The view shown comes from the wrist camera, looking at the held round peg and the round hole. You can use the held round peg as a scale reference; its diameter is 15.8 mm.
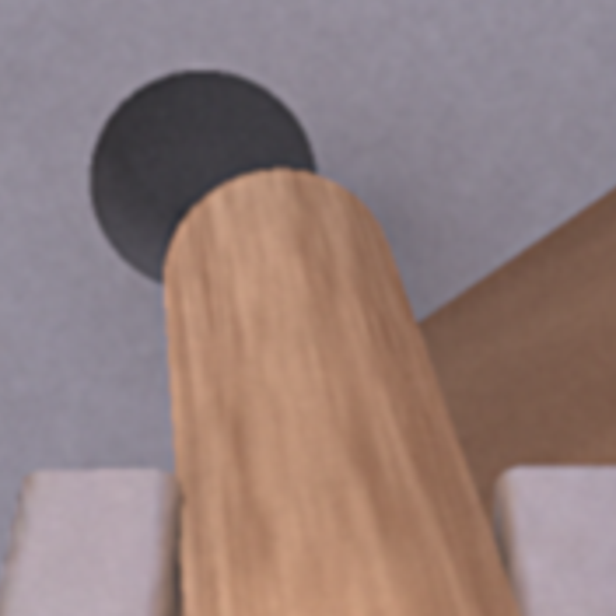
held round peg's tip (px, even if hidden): (277, 271)
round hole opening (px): (203, 181)
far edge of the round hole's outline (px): (179, 290)
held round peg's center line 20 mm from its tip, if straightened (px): (263, 364)
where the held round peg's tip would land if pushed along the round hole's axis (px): (278, 262)
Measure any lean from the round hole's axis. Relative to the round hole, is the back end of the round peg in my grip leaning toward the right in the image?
Yes
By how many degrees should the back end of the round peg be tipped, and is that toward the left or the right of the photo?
6.8°, toward the left.
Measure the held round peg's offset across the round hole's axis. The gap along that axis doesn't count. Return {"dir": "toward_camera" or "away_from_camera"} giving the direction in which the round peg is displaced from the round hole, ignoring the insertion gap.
{"dir": "away_from_camera"}
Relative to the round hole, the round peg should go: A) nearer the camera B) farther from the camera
A
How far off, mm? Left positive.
-6 mm
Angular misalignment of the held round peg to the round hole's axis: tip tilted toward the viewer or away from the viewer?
toward
